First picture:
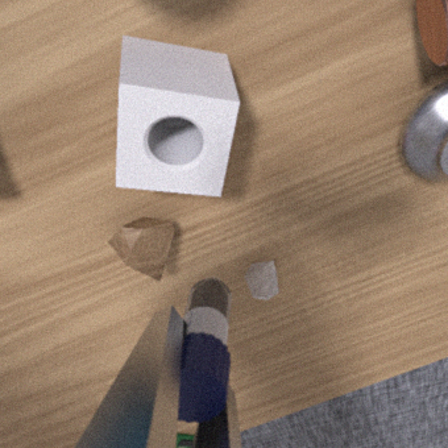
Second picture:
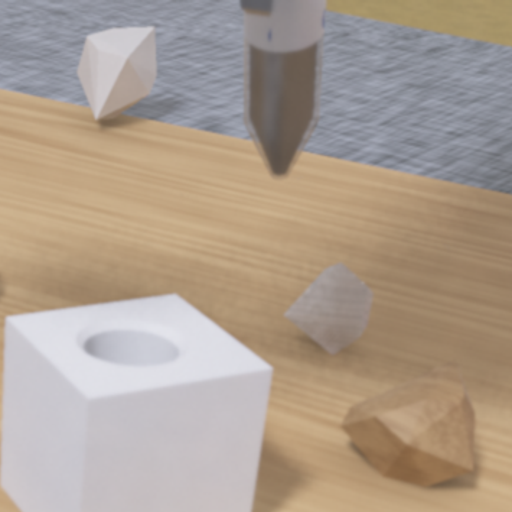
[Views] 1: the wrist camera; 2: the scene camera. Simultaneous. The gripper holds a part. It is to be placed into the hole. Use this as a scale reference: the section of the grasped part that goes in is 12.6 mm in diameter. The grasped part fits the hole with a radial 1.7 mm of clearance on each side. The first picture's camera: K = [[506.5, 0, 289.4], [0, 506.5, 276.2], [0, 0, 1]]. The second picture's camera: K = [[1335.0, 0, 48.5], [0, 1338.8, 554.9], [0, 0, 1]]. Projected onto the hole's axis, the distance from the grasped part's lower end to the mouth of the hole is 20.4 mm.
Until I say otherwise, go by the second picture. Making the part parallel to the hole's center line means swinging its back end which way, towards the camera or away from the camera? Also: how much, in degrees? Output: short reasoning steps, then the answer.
If it were straight, the part would be seen about 73° from end-on
It's seen about 54° from end-on
Its back end leans 73 - 54 = 19° towards the camera, so its tip points away from the camera
=> 19° away

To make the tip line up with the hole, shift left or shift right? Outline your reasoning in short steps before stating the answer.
Tip at [279, 174], hole at [131, 342]
Gap along the axis ≈ 20.4 mm
Pushed straight in, it lands at [263, 285]
Its miss has a component of 124.1 px right
Scale that way ≈ 5.77 px/mm
Offset = 124.1 / 5.77 = 21.5 mm
=> left

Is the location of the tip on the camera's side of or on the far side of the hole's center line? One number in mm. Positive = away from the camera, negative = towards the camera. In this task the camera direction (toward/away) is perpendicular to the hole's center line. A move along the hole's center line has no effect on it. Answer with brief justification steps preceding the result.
The second picture: tip at [279, 174], hole at [131, 342]
The first picture: tip at [213, 279], hole at [176, 144]
Let g be the gap along the axis, d the offset away from the second picture's camera, and s the offset to the right in the second picture
s ≈ 21.5 mm
In the second picture it looks 30.7 mm out along the axis: 0.91 g + 0.4 d - 0.02 s = 30.7
In the first picture it looks 8.3 mm across the axis (right is positive): 0.74 d - 0.68 s = 8.3
Solving: g = 20.6 mm, d = 31.0 mm
=> 31.0

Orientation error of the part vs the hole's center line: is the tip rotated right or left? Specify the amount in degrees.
6° right
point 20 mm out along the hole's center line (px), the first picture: [179, 184]
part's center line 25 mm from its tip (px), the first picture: [205, 322]
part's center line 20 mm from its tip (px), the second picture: [282, 71]
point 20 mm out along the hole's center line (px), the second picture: [142, 224]
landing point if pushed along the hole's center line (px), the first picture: [208, 237]
